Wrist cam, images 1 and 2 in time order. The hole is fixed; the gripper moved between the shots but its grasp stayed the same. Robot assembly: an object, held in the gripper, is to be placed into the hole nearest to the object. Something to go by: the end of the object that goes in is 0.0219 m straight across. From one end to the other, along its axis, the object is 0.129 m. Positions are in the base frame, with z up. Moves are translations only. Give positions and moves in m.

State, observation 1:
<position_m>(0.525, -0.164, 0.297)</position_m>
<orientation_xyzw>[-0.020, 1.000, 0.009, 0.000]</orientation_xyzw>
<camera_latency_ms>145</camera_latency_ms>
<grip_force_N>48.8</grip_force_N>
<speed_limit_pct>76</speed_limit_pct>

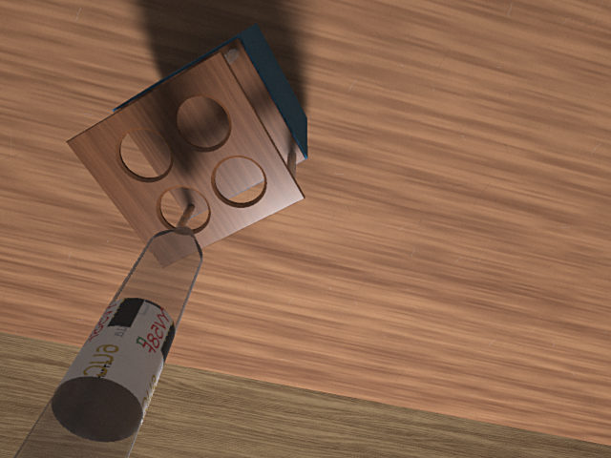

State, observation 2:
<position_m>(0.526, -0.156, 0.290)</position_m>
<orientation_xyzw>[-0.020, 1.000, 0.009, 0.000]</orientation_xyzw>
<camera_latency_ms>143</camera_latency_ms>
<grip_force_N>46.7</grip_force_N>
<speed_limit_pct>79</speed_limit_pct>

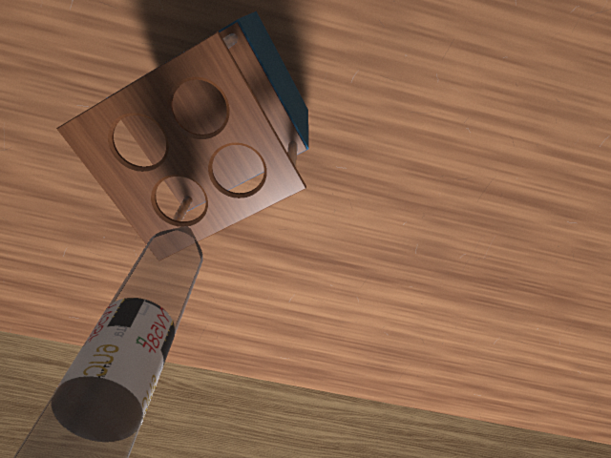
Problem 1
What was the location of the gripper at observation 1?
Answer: (0.525, -0.164, 0.297)
